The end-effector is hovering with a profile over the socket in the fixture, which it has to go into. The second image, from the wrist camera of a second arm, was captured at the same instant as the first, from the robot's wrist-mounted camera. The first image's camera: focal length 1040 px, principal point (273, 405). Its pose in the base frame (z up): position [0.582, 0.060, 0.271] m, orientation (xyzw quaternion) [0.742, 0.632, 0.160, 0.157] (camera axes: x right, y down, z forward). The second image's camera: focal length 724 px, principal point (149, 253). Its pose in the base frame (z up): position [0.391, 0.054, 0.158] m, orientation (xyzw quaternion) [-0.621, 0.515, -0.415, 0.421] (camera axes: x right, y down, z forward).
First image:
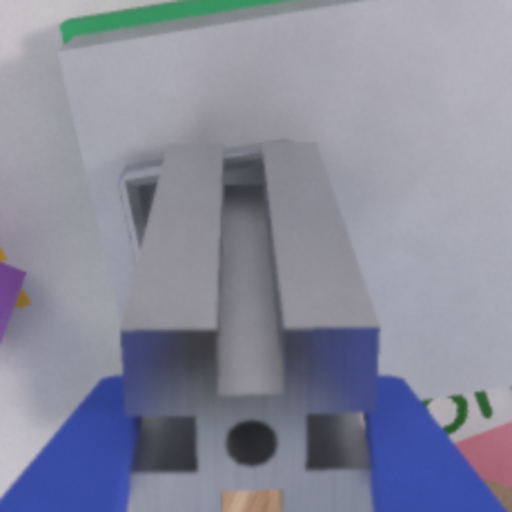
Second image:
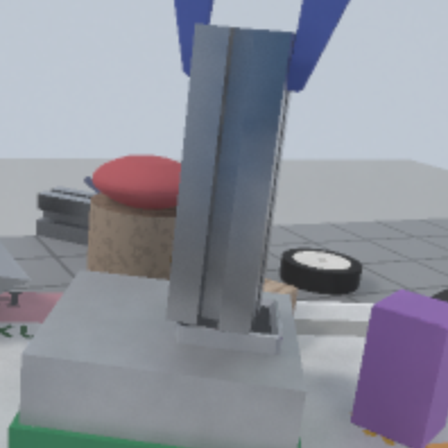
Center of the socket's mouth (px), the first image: (222, 247)
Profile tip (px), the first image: (243, 215)
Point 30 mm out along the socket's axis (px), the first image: (221, 296)
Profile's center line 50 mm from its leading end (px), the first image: (246, 299)
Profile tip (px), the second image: (215, 312)
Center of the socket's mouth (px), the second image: (230, 311)
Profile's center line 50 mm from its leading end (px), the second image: (231, 179)
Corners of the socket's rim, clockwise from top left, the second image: (192, 292), (269, 301), (272, 332), (186, 321)
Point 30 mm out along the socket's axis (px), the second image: (239, 234)
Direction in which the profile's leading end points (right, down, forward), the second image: [-0.09, 0.95, 0.30]
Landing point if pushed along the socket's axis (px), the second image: (214, 315)
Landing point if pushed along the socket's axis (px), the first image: (243, 214)

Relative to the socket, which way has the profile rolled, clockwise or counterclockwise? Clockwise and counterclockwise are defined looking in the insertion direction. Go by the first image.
Clockwise

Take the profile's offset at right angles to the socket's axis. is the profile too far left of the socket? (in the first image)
no

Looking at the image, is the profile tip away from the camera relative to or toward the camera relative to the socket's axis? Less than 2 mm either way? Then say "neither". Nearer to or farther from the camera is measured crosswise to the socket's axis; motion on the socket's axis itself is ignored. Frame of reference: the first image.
Toward

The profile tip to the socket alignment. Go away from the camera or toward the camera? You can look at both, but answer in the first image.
Away

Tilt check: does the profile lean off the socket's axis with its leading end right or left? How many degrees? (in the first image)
Right, 0.2°

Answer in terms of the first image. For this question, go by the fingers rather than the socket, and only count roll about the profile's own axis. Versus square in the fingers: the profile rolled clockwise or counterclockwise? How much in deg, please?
Clockwise, 0.1°

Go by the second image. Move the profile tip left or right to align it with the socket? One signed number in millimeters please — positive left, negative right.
-5

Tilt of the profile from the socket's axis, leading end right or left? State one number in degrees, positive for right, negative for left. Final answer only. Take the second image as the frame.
-0.2
